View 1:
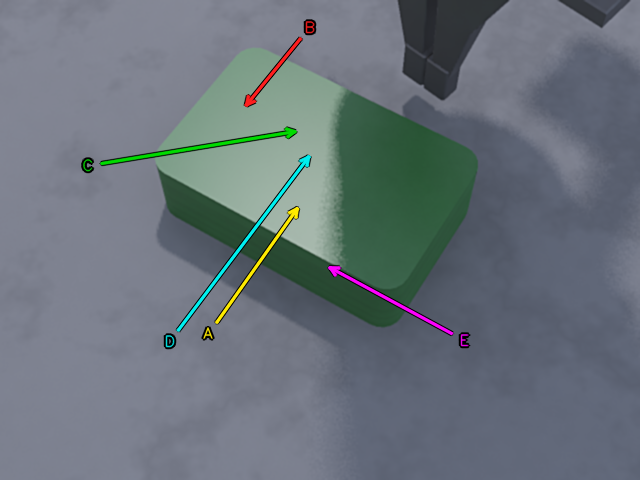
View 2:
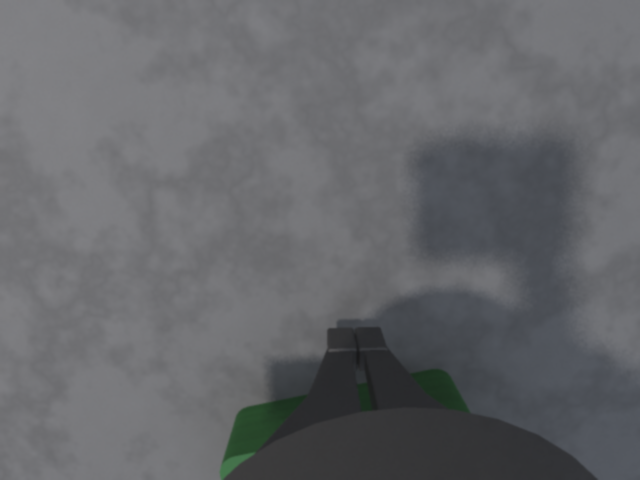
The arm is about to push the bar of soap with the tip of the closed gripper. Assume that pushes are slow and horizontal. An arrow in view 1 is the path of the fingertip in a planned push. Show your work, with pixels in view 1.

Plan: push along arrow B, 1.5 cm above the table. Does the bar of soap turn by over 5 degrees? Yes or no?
Center of mass: (316, 182)
Path: (300, 38) to (246, 104)
Looking along the push, its line passes 3.5 cm right of the center of mass.
Pushing on the right turns it counterclockwise.
Answer: Yes
